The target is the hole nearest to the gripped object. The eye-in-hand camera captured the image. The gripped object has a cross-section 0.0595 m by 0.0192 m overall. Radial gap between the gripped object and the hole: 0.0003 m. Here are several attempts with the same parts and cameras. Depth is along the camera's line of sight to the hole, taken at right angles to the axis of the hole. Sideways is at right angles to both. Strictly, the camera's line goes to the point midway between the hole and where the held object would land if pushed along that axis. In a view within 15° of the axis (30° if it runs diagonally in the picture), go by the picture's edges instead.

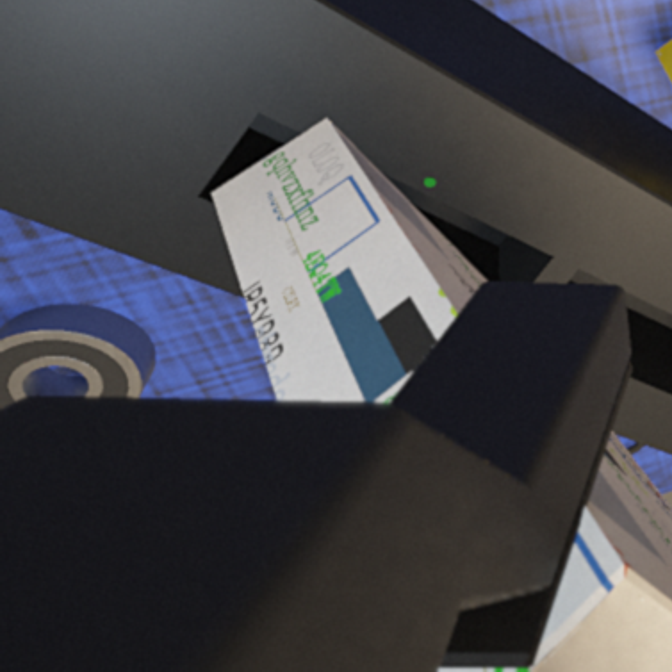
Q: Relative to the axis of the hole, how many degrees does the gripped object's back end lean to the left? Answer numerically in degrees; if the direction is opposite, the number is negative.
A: -17.7
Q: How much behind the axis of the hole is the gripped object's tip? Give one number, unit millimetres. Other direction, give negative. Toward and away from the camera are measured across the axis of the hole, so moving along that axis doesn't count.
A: -2
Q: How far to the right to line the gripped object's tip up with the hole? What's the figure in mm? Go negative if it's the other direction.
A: -2
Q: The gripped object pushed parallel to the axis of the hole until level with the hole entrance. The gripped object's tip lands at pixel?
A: (403, 221)

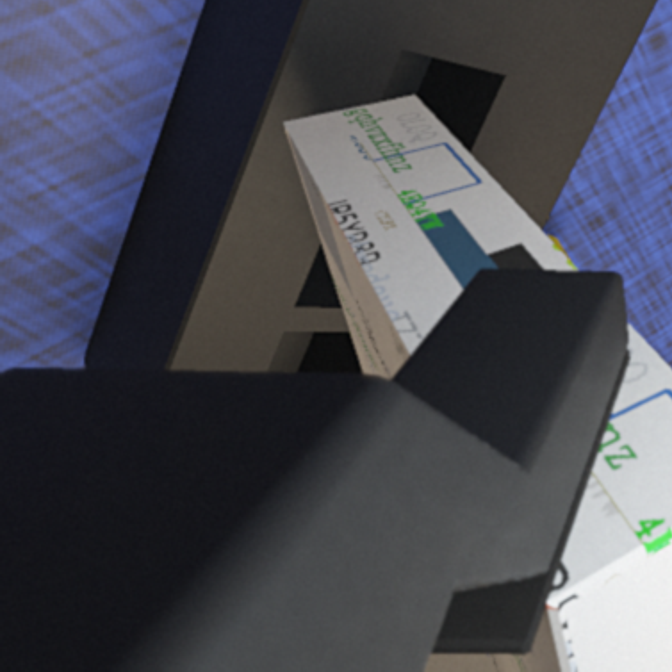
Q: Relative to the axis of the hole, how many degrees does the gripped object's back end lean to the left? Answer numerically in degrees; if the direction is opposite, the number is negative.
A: -4.3
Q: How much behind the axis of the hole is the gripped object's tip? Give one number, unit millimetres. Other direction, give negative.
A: -2
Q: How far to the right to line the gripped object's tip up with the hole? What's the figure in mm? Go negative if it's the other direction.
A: 6
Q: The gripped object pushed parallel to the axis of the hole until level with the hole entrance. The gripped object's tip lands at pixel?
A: (366, 195)

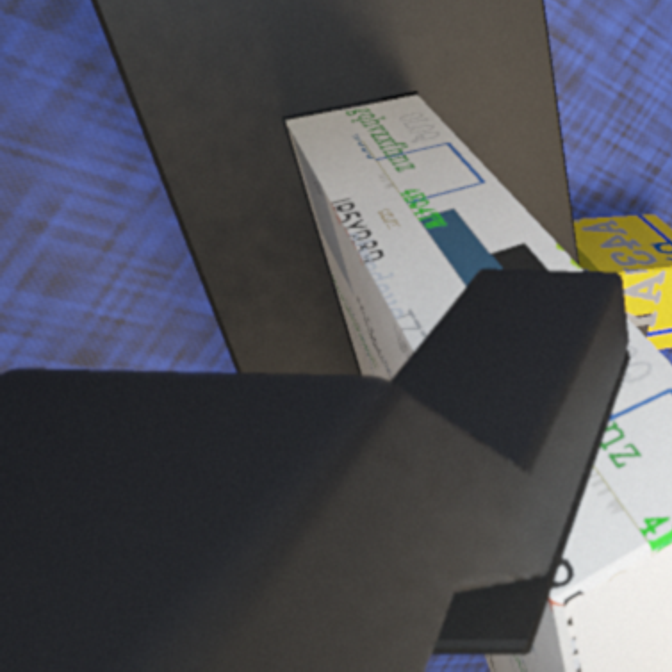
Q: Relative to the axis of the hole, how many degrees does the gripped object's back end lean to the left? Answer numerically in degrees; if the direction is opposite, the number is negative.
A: 0.0
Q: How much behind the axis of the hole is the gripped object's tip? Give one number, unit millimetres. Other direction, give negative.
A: 0
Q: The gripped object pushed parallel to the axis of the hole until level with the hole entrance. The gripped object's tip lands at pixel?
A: (392, 257)
